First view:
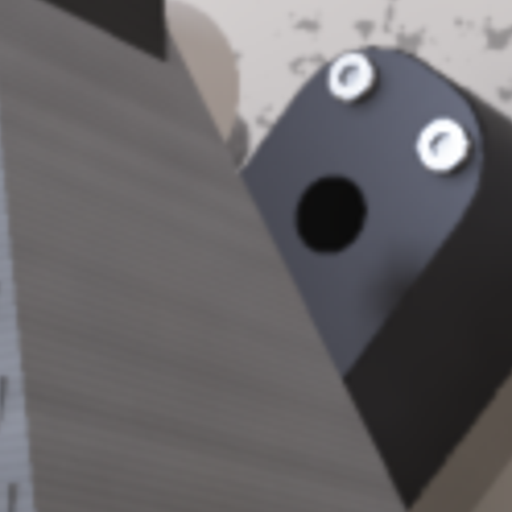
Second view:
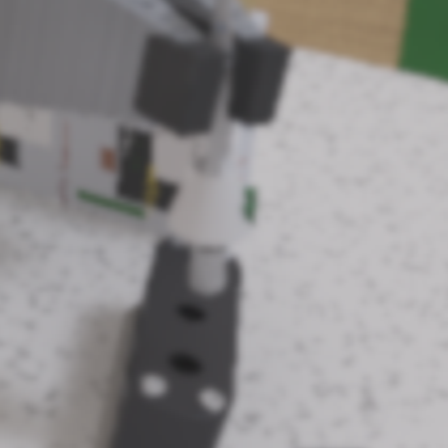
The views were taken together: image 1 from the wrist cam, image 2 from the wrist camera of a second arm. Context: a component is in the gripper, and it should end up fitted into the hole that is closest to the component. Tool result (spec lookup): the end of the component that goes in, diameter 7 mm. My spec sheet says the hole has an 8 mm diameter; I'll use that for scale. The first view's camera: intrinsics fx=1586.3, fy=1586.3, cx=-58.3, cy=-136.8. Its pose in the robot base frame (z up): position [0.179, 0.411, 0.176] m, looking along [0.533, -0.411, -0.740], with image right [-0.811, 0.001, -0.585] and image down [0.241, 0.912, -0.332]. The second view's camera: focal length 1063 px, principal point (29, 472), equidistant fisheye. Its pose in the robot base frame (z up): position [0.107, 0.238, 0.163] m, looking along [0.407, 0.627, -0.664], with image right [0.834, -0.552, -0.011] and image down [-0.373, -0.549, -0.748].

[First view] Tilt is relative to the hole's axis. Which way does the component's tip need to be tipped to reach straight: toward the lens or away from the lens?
Toward the lens, by 11°.
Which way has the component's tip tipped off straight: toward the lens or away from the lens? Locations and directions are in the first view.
Away from the lens, by 11°.
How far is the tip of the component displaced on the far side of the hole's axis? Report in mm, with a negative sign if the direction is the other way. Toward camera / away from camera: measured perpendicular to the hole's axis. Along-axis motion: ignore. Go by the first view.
-1
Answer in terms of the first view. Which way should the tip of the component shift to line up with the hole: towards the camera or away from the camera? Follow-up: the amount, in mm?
1 mm away
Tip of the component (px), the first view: (214, 144)
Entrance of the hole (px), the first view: (330, 214)
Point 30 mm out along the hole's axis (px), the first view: (149, 120)
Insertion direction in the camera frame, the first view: [0.68, 0.41, 0.62]
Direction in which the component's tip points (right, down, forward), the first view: [0.53, 0.39, 0.76]
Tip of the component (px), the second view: (206, 284)
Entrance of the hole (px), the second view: (185, 363)
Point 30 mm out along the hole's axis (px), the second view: (220, 251)
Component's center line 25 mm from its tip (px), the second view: (213, 181)
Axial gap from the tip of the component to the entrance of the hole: 22 mm
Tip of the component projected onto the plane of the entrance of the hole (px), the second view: (180, 365)
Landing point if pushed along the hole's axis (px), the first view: (342, 211)
